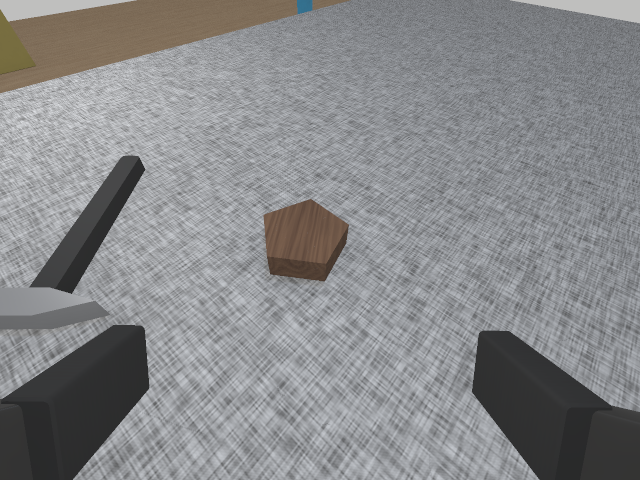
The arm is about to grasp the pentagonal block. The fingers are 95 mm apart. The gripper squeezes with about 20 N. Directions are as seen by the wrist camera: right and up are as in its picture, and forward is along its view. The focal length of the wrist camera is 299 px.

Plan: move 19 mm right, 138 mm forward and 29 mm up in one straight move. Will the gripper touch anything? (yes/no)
no

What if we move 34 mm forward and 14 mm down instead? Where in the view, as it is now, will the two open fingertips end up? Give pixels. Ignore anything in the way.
[197, 360] and [430, 363]

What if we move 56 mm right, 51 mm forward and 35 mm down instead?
[334, 390] and [538, 393]

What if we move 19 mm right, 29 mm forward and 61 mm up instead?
[239, 170] and [483, 176]

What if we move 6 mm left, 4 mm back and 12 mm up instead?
[119, 320] and [461, 325]

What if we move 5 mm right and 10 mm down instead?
[164, 392] and [490, 396]

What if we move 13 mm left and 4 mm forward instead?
[112, 352] and [423, 356]

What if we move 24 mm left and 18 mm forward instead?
[109, 337] and [380, 341]
